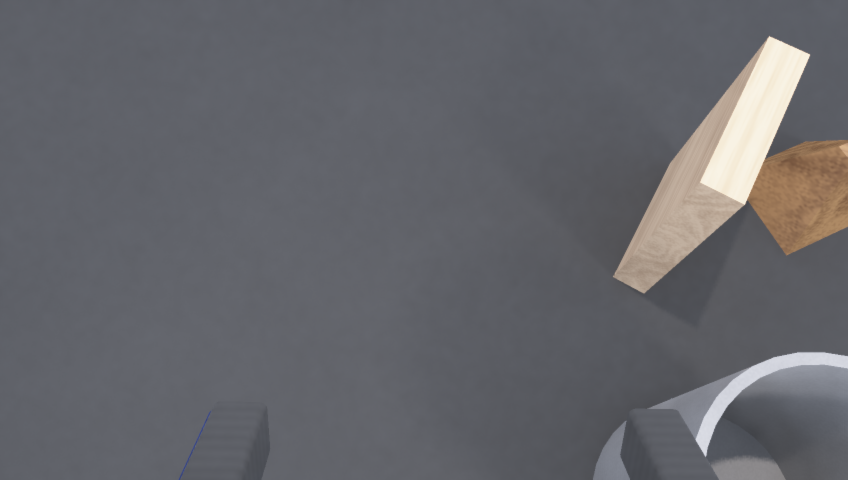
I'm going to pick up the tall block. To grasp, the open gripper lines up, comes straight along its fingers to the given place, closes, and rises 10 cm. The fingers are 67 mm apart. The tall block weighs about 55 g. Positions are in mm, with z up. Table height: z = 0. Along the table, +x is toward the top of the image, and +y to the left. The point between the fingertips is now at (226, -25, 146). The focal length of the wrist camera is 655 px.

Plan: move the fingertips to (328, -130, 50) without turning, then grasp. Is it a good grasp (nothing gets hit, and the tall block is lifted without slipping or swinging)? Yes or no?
Yes

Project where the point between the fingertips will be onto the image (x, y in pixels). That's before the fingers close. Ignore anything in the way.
(698, 186)

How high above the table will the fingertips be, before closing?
50 mm

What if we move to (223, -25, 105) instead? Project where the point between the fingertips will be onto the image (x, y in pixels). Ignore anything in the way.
(436, 459)

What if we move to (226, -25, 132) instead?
(443, 437)
